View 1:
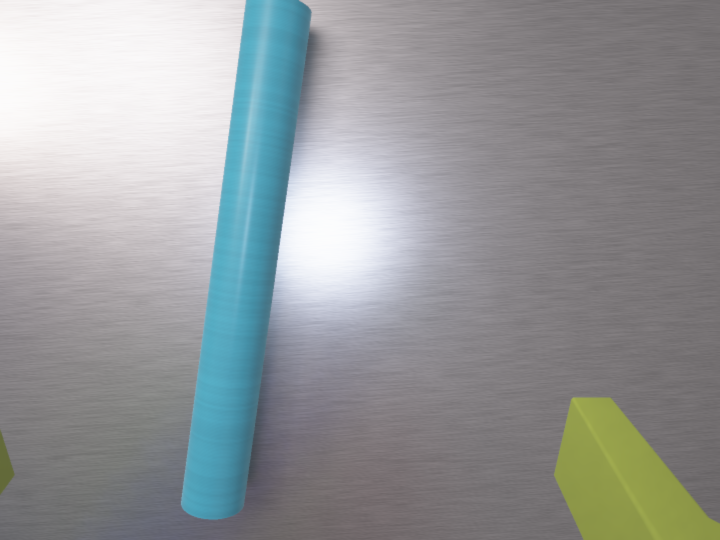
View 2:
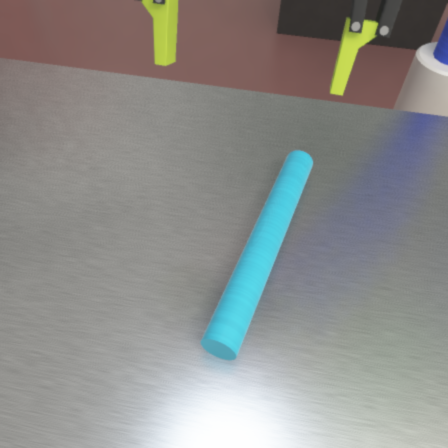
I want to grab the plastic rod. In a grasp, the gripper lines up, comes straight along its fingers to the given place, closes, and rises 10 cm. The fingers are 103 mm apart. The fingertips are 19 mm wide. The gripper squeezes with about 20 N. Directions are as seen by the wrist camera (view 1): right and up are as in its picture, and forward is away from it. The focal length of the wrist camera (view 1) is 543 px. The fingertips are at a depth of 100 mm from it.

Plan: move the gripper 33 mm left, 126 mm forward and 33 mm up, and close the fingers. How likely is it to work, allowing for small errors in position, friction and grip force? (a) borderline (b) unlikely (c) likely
c
